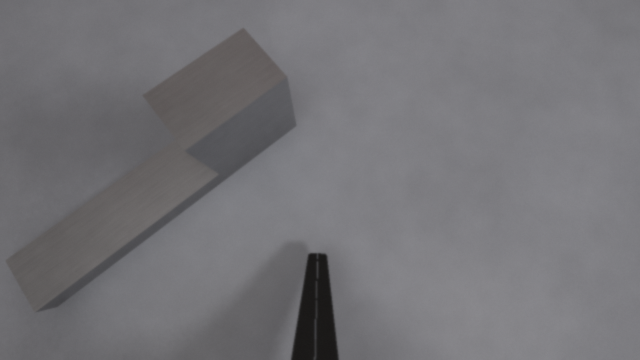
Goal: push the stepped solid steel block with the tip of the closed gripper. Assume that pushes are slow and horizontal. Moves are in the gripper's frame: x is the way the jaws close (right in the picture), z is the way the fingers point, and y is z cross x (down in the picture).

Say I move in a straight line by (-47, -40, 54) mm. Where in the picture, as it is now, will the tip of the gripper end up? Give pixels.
(228, 118)

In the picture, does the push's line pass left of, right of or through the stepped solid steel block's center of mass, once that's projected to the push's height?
Right of it

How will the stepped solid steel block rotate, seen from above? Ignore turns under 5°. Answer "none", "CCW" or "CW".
CCW
